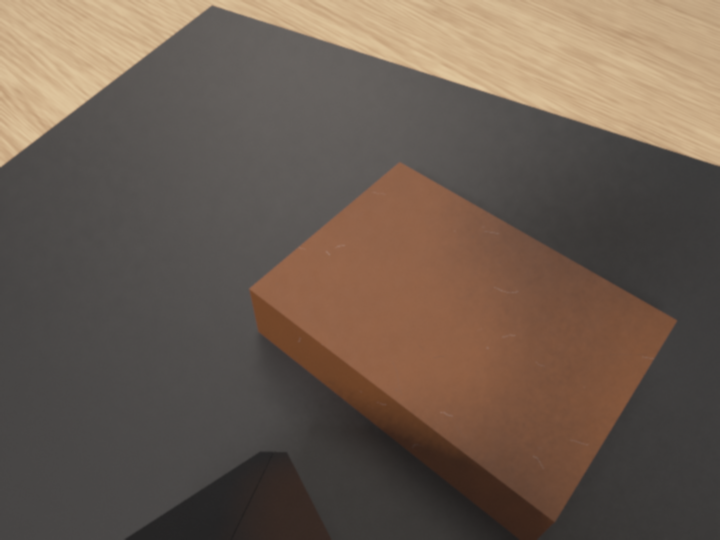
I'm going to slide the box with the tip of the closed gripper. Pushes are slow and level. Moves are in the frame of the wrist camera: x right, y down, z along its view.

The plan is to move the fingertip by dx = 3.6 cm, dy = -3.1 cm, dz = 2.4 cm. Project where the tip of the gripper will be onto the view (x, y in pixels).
[404, 352]

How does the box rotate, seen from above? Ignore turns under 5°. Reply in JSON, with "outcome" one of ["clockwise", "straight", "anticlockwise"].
{"outcome": "straight"}

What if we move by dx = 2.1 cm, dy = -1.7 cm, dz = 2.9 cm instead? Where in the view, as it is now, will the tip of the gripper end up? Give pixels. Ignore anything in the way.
[355, 393]

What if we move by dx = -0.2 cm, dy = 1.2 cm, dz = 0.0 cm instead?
[266, 525]
